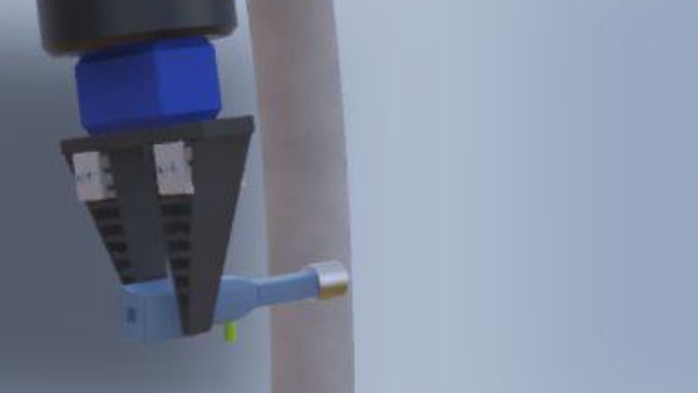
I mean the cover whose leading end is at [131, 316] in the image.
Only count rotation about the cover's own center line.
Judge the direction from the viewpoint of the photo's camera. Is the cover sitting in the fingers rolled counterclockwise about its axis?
no
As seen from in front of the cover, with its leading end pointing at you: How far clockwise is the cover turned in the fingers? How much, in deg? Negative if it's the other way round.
13
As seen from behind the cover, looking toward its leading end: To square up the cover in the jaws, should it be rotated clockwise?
yes
